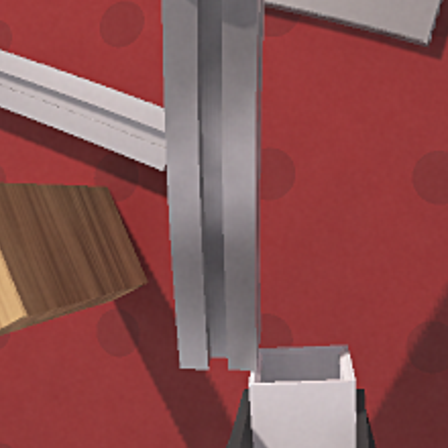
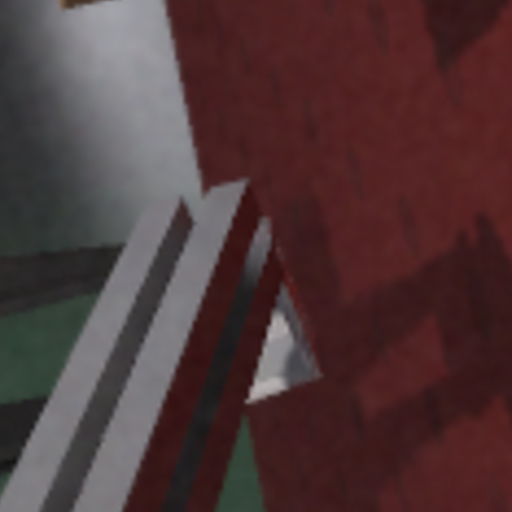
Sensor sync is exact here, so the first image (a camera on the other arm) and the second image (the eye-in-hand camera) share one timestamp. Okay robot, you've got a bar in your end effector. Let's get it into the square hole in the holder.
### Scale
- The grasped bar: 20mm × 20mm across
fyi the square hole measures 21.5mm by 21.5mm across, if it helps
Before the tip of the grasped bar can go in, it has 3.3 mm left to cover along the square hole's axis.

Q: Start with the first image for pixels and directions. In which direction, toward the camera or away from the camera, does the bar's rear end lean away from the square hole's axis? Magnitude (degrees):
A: Toward, 13 degrees
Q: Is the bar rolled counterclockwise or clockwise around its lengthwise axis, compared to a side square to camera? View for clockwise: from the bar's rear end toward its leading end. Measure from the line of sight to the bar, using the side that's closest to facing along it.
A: Clockwise
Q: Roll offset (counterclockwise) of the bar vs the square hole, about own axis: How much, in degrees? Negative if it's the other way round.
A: -2
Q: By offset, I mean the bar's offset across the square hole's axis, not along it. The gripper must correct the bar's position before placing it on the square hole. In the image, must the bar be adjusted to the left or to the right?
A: To the right
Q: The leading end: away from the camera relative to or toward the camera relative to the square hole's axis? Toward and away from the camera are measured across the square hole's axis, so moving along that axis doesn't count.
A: Away
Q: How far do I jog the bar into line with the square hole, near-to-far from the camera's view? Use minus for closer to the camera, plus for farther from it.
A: -6.2 mm
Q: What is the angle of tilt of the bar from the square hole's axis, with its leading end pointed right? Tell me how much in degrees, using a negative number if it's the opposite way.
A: -2
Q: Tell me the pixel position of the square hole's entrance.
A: (301, 363)
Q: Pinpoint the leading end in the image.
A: (222, 348)
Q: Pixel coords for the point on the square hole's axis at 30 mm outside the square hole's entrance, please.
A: (297, 252)
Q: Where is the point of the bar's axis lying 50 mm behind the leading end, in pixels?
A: (216, 171)
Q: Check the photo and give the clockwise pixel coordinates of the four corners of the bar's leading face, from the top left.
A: (191, 329), (261, 330), (256, 370), (180, 368)
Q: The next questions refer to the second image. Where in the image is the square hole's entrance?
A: (232, 341)
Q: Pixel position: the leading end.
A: (215, 239)
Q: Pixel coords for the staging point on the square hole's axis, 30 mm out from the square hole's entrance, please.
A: (235, 408)
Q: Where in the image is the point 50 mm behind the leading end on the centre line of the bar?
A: (159, 381)
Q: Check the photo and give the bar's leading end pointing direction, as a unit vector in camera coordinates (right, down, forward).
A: [0.18, -0.58, 0.79]
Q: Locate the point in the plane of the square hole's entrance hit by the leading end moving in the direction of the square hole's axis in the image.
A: (215, 234)
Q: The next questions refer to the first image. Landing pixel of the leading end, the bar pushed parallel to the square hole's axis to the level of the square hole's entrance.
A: (223, 360)
